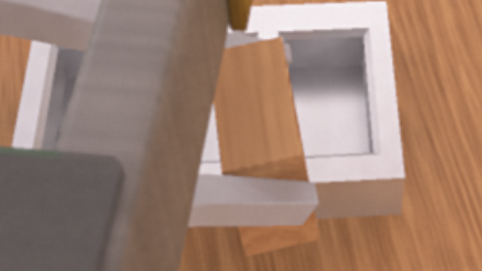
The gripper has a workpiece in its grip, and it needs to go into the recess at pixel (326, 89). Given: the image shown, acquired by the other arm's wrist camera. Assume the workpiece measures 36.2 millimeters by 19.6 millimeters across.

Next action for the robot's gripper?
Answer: Swing the workpiece's top 6 degrees to the right, pivoting on its lower end. Turn it 7 degrees clockwise, as seen from its top. Move the workpiece 16 mm to the right and 37 mm further from the camera. Then push it straight in.

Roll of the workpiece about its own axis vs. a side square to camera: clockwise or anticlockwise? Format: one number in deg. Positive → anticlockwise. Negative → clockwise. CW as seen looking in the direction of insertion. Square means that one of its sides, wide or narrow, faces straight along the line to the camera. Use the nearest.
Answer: -4

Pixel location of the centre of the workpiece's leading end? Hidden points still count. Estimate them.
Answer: (274, 187)

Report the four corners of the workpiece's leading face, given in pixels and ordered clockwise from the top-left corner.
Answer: (231, 138), (299, 124), (319, 239), (246, 256)

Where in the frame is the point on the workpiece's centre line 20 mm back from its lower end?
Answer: (264, 147)

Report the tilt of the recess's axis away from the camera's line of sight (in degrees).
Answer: 35

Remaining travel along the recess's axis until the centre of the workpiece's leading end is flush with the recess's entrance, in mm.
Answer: 8 mm

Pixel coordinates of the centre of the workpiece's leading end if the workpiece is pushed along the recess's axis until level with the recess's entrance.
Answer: (275, 202)

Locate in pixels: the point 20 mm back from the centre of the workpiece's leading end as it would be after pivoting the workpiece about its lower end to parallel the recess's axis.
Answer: (271, 147)
